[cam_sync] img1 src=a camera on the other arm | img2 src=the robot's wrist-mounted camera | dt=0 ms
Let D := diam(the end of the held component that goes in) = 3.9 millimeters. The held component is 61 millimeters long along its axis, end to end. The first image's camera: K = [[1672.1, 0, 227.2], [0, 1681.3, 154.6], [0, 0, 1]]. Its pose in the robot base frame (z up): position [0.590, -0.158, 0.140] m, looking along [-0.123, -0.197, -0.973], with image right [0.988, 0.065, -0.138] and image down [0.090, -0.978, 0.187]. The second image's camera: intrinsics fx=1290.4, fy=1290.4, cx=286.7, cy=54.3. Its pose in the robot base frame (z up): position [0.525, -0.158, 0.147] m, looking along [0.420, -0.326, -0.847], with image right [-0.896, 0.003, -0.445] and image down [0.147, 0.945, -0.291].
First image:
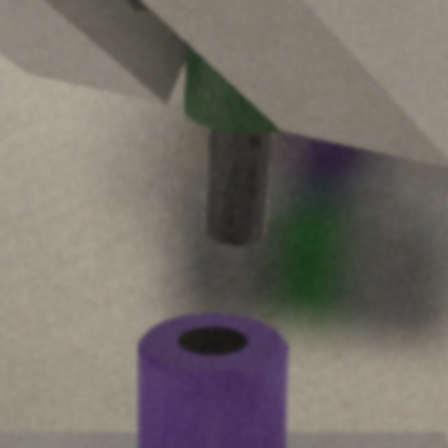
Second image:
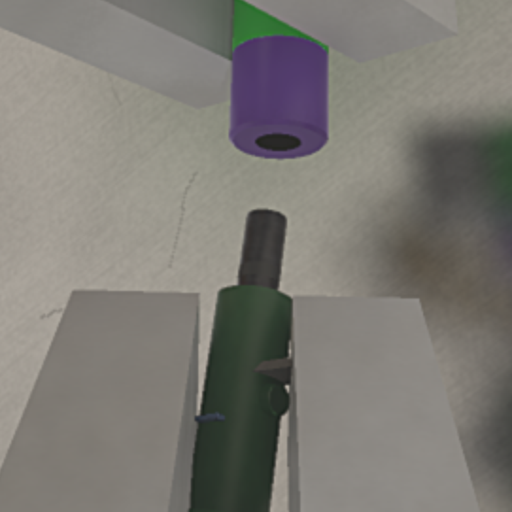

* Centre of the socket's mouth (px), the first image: (212, 340)
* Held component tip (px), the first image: (234, 231)
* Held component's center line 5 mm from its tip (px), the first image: (239, 155)
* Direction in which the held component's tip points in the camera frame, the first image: [-0.06, 0.91, 0.41]
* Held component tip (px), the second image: (267, 216)
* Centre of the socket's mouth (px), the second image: (278, 142)
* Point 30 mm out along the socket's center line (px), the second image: (270, 474)
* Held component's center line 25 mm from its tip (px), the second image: (229, 496)
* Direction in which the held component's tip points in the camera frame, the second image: [0.12, -0.86, 0.49]
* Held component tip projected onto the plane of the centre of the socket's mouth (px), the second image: (269, 145)
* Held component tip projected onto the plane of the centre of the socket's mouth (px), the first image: (233, 339)
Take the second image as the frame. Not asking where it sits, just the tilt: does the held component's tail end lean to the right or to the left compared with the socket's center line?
Left
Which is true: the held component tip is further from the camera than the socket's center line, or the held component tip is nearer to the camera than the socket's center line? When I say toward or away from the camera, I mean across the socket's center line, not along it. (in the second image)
Further
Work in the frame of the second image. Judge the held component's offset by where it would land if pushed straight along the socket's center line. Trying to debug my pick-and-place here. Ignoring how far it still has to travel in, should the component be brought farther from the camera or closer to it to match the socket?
Closer
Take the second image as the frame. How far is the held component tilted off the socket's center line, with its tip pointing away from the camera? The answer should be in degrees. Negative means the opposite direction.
3
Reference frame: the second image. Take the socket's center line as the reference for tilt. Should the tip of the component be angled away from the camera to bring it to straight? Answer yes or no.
no
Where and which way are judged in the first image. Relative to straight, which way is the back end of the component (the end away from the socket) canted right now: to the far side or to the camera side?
Camera side
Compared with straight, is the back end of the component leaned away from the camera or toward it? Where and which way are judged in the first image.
Toward the camera
